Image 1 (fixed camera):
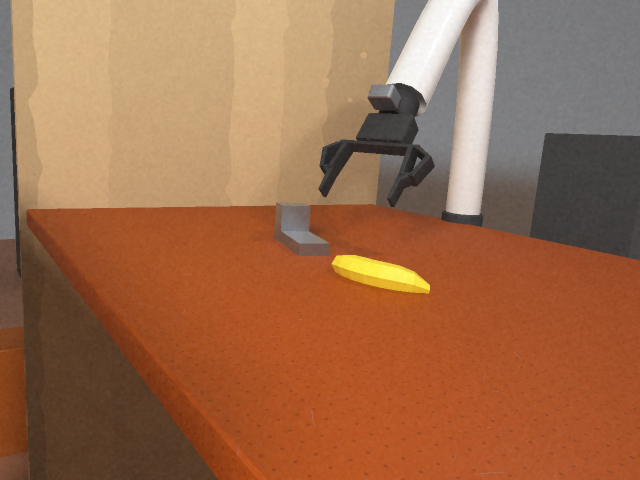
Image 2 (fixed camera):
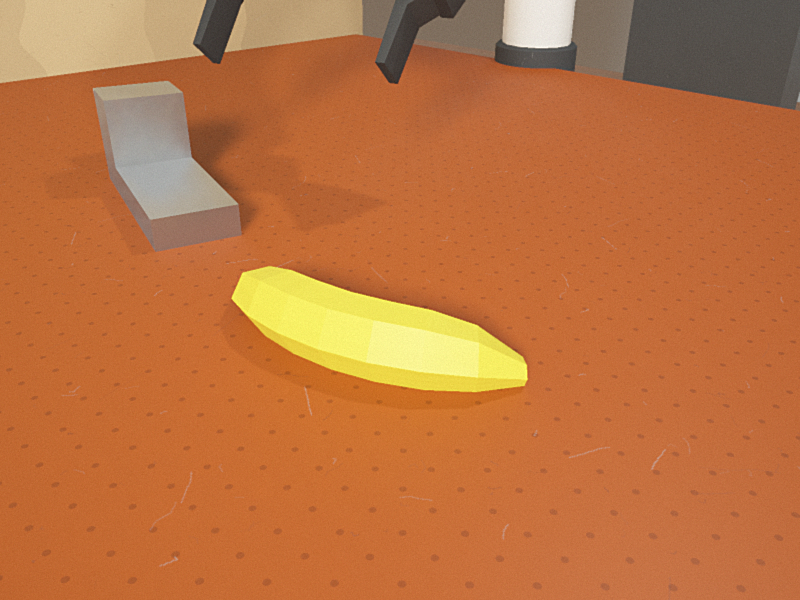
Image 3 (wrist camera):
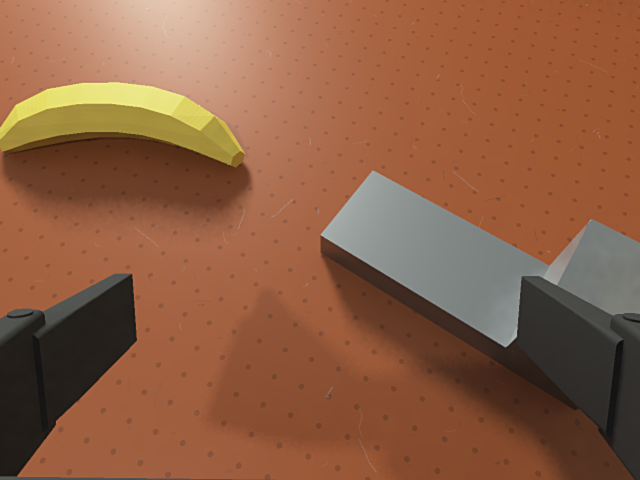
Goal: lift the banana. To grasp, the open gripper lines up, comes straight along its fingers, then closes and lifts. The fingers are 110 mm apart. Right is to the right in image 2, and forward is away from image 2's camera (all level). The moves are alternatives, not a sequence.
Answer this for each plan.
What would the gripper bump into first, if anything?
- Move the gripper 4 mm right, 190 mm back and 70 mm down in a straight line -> The banana
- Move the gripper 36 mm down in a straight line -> Nothing
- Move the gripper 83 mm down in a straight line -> The table
